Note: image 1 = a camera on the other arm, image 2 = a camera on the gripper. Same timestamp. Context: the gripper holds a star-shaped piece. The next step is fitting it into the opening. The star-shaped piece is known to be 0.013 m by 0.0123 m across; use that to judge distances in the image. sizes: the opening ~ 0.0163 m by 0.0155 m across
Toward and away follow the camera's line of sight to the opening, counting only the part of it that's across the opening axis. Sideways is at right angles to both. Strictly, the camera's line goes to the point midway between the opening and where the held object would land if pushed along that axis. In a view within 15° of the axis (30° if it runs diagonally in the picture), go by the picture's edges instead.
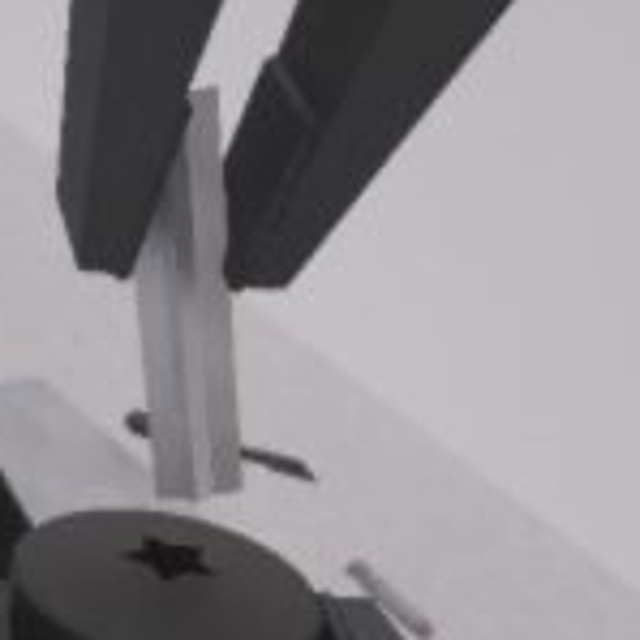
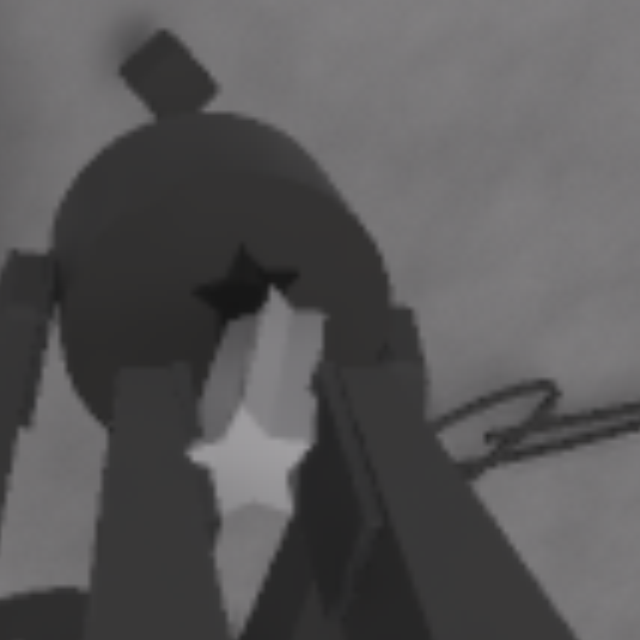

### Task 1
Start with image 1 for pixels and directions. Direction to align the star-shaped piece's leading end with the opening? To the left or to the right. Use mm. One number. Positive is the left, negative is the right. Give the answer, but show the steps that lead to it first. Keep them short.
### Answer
Leading end at [199, 489], opening at [170, 558]
Gap along the axis ≈ 12.4 mm
Pushed straight in, it lands at [182, 558]
Its miss has a component of 11.5 px to the right
Scale that way ≈ 6.36 px/mm
Offset = 11.5 / 6.36 = 1.8 mm
Final answer: 1.8

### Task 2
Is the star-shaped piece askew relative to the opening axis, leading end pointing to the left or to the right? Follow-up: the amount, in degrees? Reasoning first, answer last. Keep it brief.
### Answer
Leading end at [199, 489]
30 mm back along its center line: [183, 293]
If it were straight, that would be at [249, 295]
The difference has a component of 64.8 px to the left
At about 7.23 px/mm, that's 64.8 / 7.23 = 9.0 mm
Its back end leans asin(9.0 / 30) = 17° that way, so its leading end points to the right
Final answer: Right, 17 deg

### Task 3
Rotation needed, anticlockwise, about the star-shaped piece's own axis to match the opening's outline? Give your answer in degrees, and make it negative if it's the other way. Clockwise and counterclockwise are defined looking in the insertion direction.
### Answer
0

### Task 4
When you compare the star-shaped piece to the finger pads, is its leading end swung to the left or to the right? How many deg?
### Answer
Right, 17 deg

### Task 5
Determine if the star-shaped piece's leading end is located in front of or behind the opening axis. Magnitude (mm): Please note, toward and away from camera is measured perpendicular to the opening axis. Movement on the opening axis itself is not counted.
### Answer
Behind, 0.9 mm

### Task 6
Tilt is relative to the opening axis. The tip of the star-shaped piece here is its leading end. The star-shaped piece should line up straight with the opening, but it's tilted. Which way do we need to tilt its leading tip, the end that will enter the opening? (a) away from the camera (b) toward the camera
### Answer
a

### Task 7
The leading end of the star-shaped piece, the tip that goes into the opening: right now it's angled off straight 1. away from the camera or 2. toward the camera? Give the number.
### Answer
2
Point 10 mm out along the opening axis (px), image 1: [184, 503]
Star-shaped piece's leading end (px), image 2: [277, 332]
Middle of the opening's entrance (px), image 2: [246, 297]
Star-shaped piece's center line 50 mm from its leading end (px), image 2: [252, 448]
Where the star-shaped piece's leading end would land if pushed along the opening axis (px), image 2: [260, 297]
